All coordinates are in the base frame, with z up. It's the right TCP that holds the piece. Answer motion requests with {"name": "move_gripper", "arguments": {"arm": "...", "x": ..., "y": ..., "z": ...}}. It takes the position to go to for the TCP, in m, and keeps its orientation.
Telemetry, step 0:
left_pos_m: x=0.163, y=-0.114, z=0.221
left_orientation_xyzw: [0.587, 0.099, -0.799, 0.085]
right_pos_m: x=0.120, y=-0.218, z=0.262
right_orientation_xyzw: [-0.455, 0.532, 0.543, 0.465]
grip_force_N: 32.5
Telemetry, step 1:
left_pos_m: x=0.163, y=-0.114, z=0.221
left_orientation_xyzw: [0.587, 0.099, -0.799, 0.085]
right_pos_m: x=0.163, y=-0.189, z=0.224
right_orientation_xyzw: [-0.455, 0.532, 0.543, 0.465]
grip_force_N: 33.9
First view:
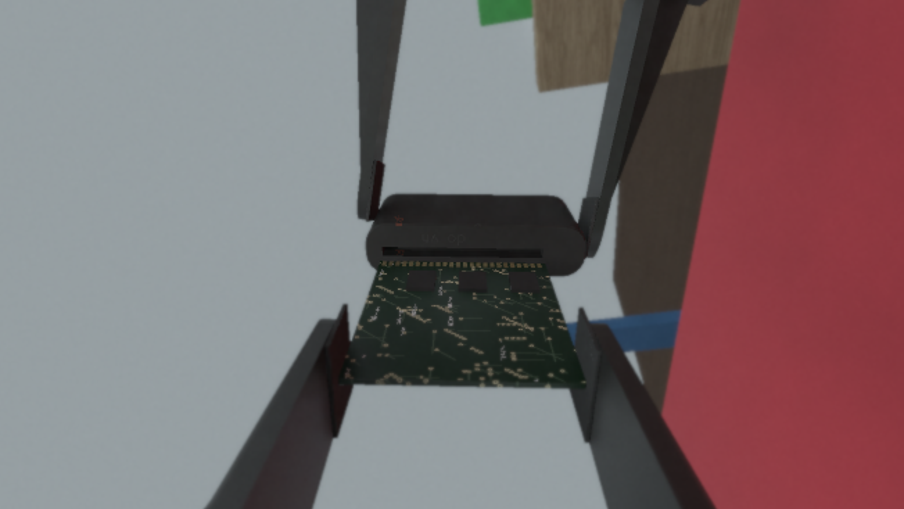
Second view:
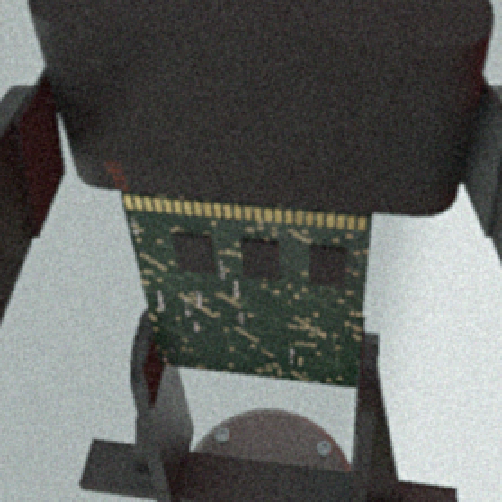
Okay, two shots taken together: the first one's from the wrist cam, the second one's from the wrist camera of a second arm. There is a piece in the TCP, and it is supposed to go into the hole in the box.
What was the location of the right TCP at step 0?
x=0.120, y=-0.218, z=0.262
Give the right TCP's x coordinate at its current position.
0.163 m
